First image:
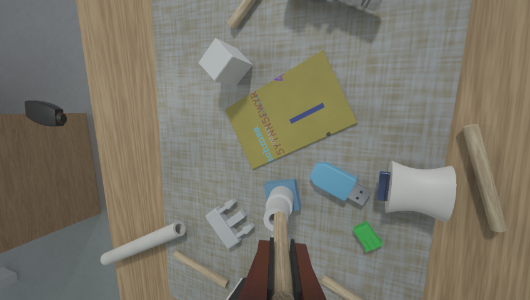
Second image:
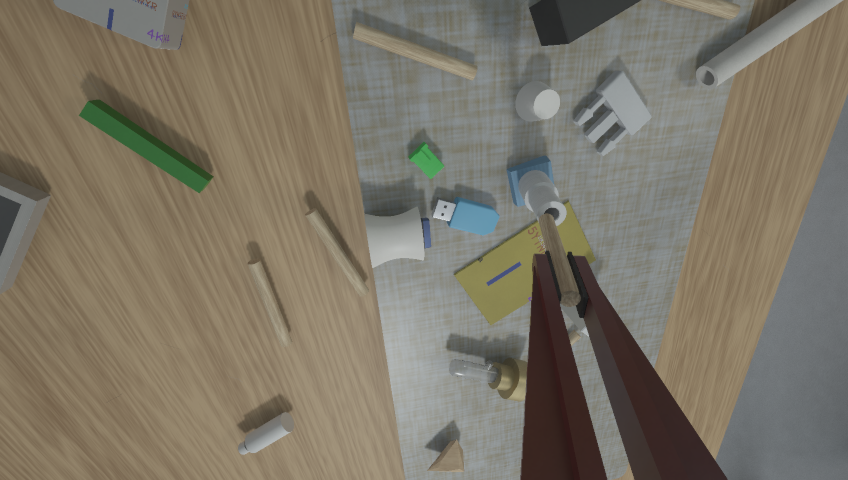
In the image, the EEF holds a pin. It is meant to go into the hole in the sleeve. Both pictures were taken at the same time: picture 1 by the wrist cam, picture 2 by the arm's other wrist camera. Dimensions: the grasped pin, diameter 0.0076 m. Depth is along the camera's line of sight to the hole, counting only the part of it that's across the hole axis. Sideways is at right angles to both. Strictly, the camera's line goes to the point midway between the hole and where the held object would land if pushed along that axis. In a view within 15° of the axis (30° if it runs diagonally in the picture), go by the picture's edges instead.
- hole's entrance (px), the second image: (551, 214)
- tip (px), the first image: (279, 217)
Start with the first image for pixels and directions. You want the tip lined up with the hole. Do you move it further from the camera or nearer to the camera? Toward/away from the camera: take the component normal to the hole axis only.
further
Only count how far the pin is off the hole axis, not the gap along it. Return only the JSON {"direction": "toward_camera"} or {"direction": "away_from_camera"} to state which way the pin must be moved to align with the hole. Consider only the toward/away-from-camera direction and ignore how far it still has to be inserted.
{"direction": "away_from_camera"}
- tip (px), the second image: (546, 220)
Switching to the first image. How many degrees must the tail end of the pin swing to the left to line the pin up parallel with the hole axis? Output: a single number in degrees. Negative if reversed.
6
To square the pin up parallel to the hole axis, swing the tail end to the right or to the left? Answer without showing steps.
left
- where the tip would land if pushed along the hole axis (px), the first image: (280, 216)
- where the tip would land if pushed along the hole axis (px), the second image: (545, 219)
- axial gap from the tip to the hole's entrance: 0.8 mm
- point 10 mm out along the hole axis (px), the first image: (273, 227)
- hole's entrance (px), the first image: (275, 220)
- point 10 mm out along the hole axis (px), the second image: (556, 223)
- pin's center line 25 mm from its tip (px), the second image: (553, 244)
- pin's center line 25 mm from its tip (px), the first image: (280, 238)
